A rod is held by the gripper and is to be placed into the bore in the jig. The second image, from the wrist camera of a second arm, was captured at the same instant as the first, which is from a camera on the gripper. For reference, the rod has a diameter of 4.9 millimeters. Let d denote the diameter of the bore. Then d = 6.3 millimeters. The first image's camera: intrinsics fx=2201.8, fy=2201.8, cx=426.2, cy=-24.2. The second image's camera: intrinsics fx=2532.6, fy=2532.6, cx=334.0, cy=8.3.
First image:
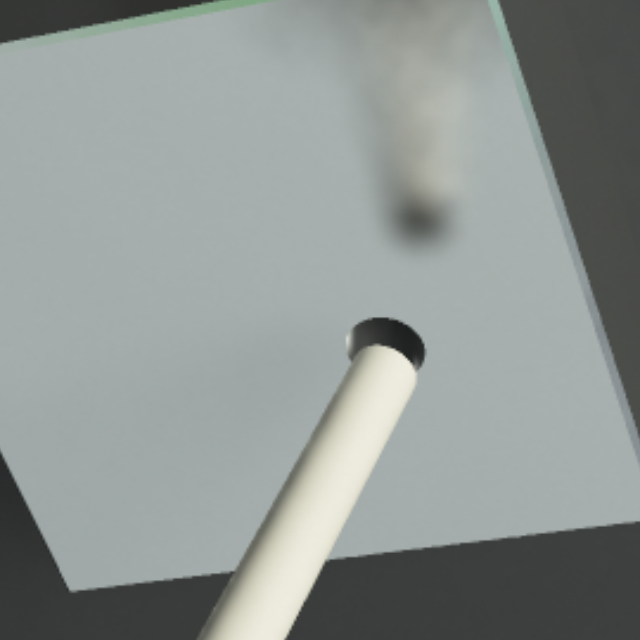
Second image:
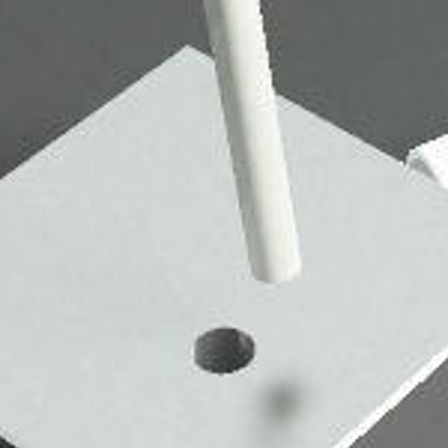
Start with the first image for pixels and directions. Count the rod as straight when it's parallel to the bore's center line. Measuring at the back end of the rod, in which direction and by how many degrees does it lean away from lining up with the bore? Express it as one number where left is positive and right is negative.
+10.6°
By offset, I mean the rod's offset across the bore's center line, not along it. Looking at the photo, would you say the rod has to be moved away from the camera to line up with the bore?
Yes
